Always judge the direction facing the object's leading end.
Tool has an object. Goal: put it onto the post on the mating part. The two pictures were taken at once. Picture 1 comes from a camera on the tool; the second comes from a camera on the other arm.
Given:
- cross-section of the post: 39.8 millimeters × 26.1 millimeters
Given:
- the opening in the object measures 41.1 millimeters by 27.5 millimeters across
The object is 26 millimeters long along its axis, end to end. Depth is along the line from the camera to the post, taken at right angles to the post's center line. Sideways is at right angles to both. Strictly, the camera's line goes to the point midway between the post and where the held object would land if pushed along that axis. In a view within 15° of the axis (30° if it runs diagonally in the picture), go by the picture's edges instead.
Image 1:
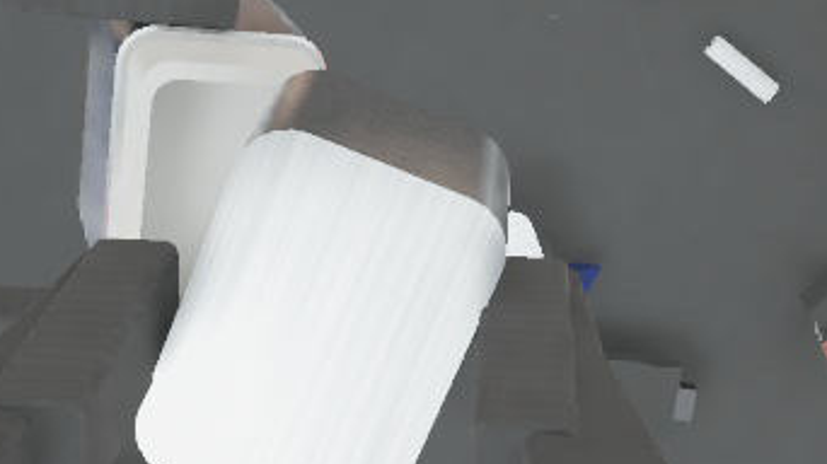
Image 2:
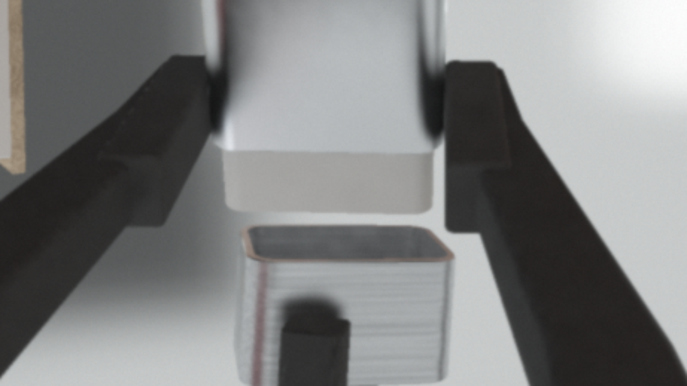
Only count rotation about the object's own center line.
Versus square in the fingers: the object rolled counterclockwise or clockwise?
Counterclockwise
